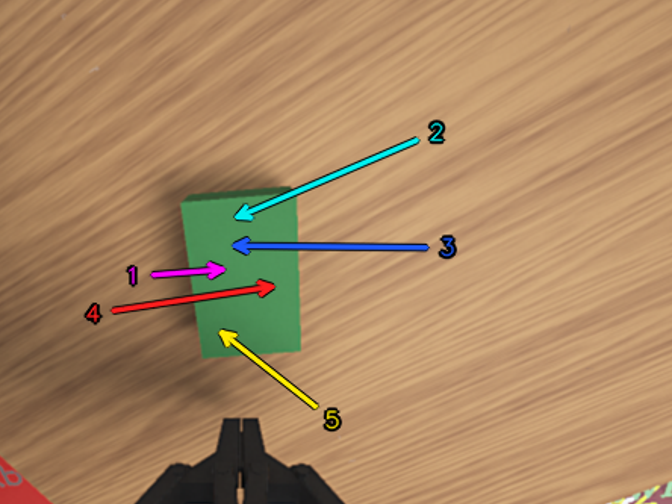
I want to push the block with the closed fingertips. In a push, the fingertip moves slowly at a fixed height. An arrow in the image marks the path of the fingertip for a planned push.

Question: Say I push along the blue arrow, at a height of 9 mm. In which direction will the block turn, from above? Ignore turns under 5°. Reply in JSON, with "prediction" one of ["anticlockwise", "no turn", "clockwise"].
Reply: {"prediction": "anticlockwise"}
